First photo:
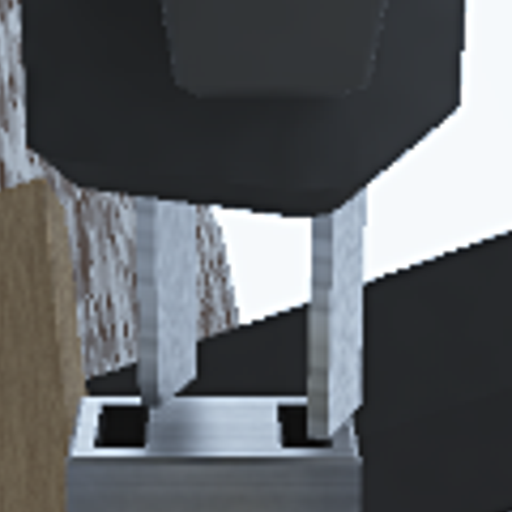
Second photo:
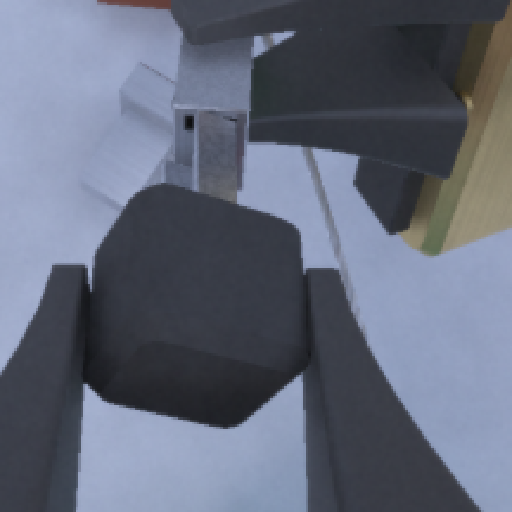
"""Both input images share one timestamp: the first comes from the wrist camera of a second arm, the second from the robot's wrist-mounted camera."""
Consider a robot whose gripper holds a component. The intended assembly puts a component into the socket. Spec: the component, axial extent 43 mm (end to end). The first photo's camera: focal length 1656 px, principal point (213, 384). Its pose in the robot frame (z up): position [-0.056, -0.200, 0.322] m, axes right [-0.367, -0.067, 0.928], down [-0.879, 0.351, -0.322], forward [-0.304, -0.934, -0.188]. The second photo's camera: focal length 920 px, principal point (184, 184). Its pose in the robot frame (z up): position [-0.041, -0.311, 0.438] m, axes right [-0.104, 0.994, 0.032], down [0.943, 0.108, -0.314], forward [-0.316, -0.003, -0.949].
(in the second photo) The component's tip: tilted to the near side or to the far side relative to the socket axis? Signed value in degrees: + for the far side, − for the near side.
0

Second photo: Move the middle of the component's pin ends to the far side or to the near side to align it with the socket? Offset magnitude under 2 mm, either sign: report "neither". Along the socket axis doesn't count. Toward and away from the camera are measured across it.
far side

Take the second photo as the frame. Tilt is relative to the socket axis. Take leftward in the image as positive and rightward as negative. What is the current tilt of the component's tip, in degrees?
4°

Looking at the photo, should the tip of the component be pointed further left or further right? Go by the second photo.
It should be pointed further right.

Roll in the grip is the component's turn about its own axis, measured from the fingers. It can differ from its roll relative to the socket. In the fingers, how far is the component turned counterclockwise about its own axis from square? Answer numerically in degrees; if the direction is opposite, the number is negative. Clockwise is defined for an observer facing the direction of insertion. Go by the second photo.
-25

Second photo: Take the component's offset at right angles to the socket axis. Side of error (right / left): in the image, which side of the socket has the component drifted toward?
Left

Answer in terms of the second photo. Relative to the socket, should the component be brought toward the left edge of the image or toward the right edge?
It should be brought toward the right edge.

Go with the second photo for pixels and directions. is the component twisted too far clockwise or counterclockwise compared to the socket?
clockwise
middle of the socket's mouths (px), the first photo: (213, 425)
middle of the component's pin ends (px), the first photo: (249, 409)
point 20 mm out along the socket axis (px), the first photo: (213, 143)
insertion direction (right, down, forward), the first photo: [0.00, 0.94, 0.35]
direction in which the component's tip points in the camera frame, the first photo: [0.00, 0.91, 0.41]
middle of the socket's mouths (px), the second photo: (209, 151)
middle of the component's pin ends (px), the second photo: (197, 142)
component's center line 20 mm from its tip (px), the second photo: (196, 243)
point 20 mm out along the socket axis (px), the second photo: (200, 251)
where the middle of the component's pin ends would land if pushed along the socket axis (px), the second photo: (197, 140)
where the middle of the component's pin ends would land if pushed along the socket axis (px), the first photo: (249, 415)
